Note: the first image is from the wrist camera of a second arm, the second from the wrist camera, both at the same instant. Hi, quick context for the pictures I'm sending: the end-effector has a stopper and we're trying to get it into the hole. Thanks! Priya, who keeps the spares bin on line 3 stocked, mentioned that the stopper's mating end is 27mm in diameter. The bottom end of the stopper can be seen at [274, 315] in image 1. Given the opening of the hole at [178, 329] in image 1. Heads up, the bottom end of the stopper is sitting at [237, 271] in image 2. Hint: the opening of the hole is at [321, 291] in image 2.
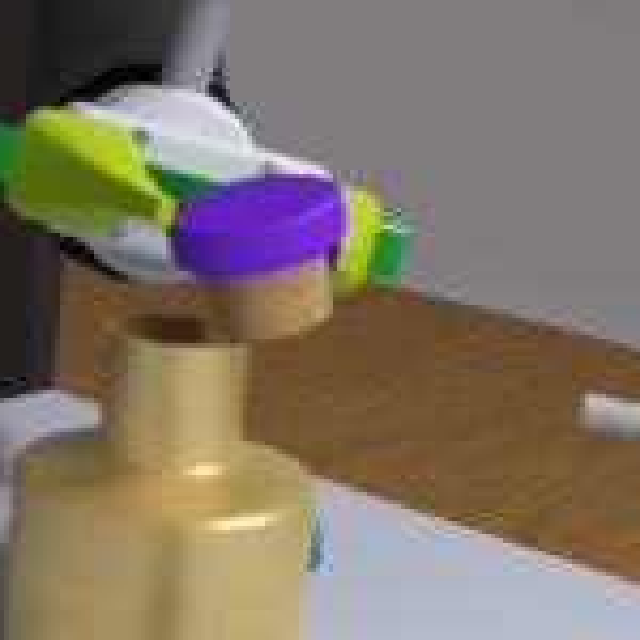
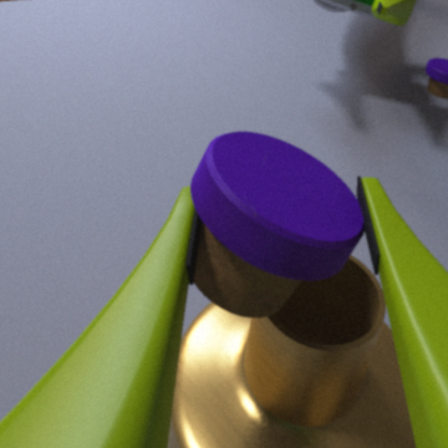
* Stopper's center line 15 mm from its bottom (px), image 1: [261, 251]
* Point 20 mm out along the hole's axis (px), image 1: [187, 238]
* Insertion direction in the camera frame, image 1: [-0.12, 0.94, 0.33]
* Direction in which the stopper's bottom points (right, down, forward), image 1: [0.16, 0.86, 0.49]
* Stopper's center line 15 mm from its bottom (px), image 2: [266, 221]
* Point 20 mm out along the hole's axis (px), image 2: [338, 226]
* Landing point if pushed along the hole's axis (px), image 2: [235, 285]
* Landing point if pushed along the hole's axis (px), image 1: [271, 334]

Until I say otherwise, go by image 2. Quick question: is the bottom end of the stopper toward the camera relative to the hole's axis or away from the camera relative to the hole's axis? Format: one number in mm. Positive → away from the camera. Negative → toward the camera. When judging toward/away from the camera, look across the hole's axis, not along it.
-3.9

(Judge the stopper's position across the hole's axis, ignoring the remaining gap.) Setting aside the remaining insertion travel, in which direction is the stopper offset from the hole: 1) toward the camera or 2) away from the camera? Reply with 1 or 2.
1

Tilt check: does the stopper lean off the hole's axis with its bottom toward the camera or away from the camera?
Toward

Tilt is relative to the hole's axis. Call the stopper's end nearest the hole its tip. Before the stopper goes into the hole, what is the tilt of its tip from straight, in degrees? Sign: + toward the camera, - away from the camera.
+9°

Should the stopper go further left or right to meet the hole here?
right

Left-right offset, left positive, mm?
20.0 mm

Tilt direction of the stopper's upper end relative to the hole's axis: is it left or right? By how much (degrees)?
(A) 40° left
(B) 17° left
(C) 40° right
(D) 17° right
D

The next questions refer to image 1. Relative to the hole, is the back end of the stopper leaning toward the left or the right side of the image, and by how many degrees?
Toward the left side, 16 degrees

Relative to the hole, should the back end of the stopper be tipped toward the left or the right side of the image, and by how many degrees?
Toward the right side, 16 degrees
